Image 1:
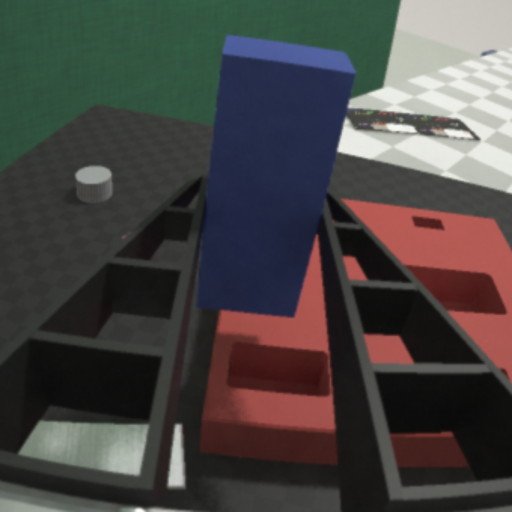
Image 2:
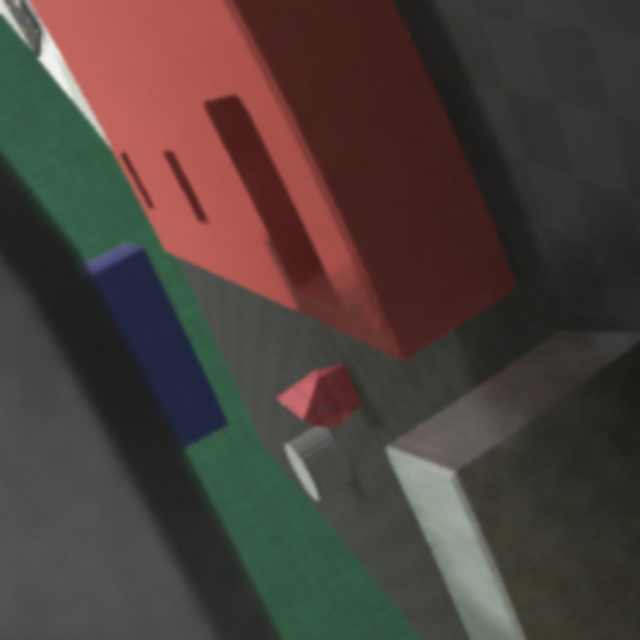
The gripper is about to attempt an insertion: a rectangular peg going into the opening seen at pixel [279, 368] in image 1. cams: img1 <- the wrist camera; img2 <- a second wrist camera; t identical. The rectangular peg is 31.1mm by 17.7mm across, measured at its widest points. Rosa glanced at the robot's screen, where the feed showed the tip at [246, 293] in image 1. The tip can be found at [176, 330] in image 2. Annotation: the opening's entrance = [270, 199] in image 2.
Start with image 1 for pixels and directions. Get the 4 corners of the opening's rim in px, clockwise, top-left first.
[231, 341], [328, 351], [330, 397], [225, 386]

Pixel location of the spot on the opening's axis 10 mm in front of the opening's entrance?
[283, 349]

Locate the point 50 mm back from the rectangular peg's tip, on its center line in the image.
[270, 156]

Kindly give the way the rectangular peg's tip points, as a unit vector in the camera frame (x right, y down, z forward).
[-0.14, 0.82, 0.55]

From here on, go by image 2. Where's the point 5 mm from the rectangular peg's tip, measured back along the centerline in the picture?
[148, 345]

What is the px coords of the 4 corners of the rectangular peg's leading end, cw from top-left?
[124, 242], [144, 247], [230, 426], [202, 402]

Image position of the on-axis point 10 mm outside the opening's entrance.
[212, 232]

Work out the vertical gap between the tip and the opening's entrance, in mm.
20.0 mm

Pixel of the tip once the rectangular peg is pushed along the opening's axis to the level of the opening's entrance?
[280, 271]

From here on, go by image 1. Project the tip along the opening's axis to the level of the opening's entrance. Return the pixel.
[240, 335]

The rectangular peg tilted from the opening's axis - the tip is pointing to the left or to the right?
Left

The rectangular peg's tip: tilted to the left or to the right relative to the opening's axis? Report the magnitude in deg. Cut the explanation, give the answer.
Left, 1.9 degrees

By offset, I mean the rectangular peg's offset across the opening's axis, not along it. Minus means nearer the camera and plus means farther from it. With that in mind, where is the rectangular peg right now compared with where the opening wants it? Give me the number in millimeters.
+12.1 mm

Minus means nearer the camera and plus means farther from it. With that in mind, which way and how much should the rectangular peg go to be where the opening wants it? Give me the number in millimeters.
-12.1 mm

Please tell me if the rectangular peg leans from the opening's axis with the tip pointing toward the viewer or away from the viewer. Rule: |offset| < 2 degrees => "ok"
ok

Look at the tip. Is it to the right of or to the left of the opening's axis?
Left

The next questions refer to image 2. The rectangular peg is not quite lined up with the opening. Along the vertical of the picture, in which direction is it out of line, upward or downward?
Downward

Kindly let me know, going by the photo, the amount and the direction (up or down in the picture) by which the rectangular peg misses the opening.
Down, 10.3 mm
